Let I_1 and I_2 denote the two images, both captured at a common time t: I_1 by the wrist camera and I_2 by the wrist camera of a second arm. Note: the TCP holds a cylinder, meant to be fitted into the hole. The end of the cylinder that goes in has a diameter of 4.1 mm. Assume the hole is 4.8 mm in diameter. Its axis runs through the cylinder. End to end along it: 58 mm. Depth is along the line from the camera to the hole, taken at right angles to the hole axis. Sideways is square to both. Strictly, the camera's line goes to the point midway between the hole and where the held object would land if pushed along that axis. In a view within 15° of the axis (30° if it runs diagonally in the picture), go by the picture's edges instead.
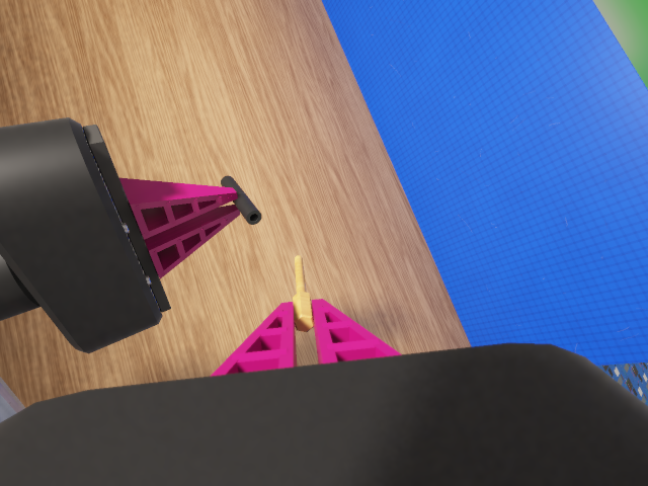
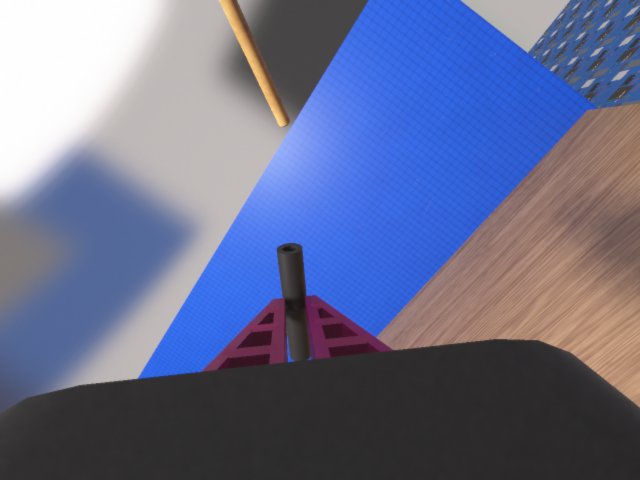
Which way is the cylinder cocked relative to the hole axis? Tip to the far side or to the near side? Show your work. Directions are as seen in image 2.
If it were straight, the cylinder would be seen about 86° from end-on
It's seen about 62° from end-on
Its back end leans 86 - 62 = 24° to the near side, so its tip points to the far side
=> far side

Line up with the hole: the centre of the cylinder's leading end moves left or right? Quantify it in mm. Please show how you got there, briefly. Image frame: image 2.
Tip at (285, 124), hole at (289, 248)
Gap along the axis ≈ 41.2 mm
Pushed straight in, it lands at (296, 239)
Its miss has a component of 7.9 px right
Scale that way ≈ 2.74 px/mm
Offset = 7.9 / 2.74 = 2.9 mm
=> 2.9 mm left

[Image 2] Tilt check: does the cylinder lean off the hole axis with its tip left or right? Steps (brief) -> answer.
Tip at (285, 124)
30 mm back along its center line: (239, 24)
If it were straight, that would be at (274, 14)
The difference has a component of 34.8 px left
At about 3.69 px/mm, that's 34.8 / 3.69 = 9.4 mm
Its back end leans asin(9.4 / 30) = 18° that way, so its tip points right
=> right

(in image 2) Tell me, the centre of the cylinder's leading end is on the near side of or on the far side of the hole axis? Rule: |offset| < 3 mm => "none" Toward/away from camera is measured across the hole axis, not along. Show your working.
Image 2: tip at (285, 124), hole at (289, 248)
Image 1: tip at (298, 258), hole at (254, 217)
Let g be the gap along the axis, d the offset away from image 2's camera, and s the offset to the right in image 2
s ≈ 2.9 mm
In image 2 it looks 40.4 mm out along the axis: 0.91 g + 0.43 d - 0.01 s = 40.4
In image 1 it looks 5.4 mm across the axis (right is positive): 0.91 d - 0.41 s = 5.4
Solving: g = 41.0 mm, d = 7.2 mm
=> far side
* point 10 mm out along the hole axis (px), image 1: (260, 226)
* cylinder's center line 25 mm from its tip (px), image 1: (300, 280)
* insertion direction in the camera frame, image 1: [-0.51, -0.54, 0.67]
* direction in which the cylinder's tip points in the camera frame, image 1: [-0.10, -0.34, 0.94]
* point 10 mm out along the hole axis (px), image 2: (286, 222)
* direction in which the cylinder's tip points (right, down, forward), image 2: [0.32, 0.60, 0.74]
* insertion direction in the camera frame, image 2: [0.06, 0.91, 0.41]
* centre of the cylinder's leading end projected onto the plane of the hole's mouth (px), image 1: (266, 218)
